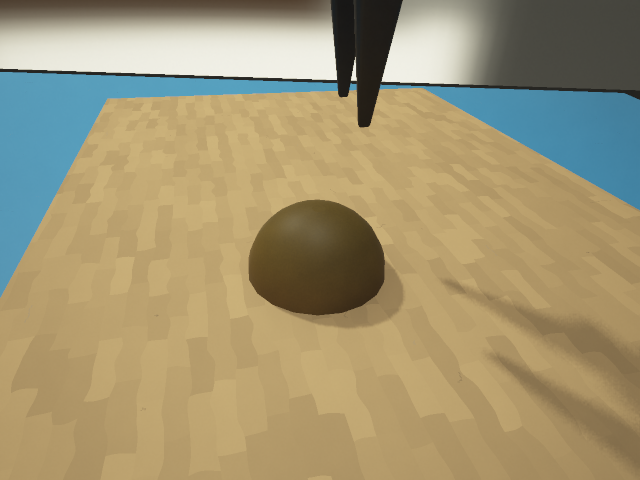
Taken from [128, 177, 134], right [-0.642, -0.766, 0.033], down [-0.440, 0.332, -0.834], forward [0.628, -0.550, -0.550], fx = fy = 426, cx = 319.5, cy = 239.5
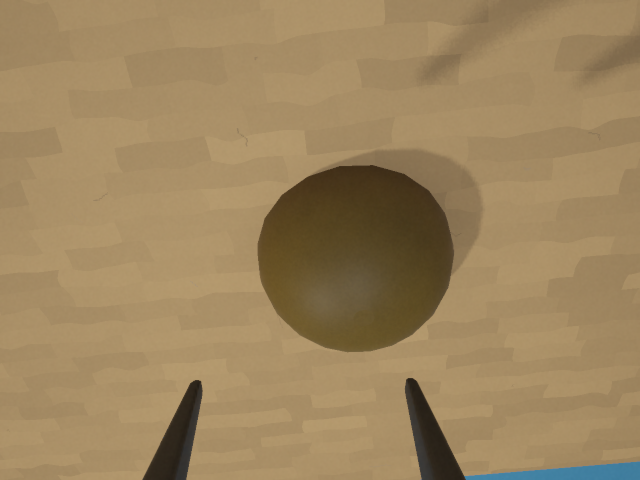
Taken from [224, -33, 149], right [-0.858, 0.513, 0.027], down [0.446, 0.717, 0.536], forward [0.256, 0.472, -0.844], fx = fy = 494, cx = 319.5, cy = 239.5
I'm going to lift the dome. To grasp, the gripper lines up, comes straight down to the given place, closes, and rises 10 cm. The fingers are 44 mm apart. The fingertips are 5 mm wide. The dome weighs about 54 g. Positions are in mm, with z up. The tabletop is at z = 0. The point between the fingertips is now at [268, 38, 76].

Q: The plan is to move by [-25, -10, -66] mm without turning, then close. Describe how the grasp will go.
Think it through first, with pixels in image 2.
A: Open fingertips: [285, 167] and [428, 168]
Their height above the table: 10 mm
Way in: clear.
Between the pads: nothing. They close 2 mm to the side of it.
Answer: The fingers miss it, and close on air.

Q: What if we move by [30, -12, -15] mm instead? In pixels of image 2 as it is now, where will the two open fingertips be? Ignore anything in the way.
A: [85, 354] and [266, 353]

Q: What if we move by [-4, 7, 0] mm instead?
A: [236, 397] and [434, 395]

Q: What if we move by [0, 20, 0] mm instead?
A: [256, 436] and [442, 434]

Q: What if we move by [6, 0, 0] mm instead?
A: [178, 397] and [379, 395]
